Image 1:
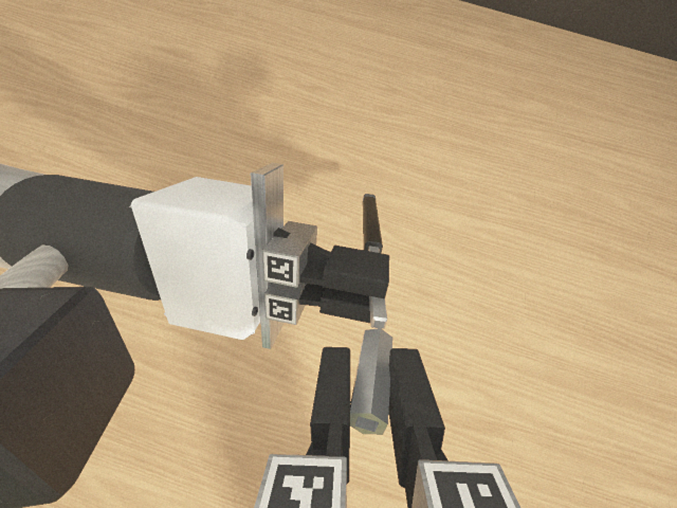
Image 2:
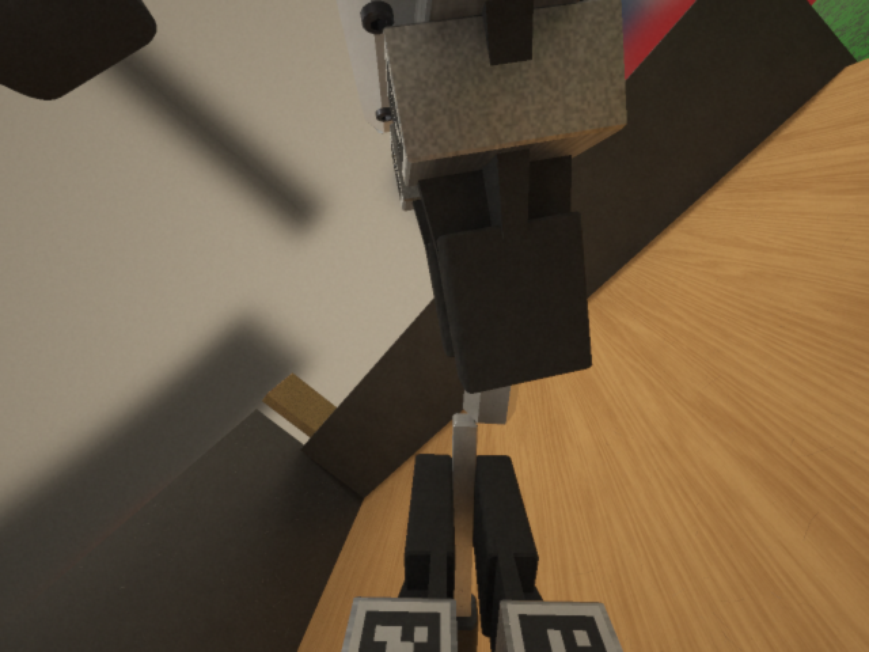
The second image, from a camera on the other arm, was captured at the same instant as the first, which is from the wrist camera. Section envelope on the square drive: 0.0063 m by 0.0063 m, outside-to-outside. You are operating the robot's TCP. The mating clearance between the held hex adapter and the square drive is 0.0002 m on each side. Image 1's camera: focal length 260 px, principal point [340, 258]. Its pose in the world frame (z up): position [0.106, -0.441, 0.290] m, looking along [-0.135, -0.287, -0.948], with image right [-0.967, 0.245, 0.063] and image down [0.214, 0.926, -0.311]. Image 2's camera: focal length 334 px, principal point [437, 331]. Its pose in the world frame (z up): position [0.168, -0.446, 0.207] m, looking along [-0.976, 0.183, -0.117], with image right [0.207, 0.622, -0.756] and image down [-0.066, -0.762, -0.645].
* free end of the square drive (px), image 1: [379, 324]
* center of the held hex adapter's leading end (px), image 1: [377, 338]
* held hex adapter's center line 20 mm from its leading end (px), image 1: [372, 380]
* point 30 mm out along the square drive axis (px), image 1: [384, 391]
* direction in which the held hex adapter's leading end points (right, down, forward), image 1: [0.21, -0.52, 0.83]
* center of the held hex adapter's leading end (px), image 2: [489, 410]
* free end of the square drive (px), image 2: [465, 417]
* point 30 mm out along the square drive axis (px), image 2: [468, 306]
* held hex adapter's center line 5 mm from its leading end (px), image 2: [490, 394]
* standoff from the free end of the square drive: 2.0 mm
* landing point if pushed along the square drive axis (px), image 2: [488, 417]
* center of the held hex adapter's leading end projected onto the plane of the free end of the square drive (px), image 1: [376, 335]

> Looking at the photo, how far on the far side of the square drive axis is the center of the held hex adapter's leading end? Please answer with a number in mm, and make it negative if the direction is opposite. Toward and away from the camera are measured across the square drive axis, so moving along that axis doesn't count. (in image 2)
1.0

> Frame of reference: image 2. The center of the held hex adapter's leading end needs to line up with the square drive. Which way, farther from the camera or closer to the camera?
closer

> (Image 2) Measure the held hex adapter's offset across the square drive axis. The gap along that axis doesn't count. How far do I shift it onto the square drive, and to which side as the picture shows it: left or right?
6.3 mm to the left

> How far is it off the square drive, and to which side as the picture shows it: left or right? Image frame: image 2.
6.3 mm to the right

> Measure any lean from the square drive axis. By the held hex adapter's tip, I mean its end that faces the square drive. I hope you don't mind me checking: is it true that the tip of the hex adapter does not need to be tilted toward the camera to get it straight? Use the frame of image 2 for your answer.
No

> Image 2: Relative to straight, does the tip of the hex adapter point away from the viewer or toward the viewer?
away

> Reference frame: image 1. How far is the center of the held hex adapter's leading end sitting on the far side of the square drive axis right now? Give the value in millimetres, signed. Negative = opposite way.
6.2
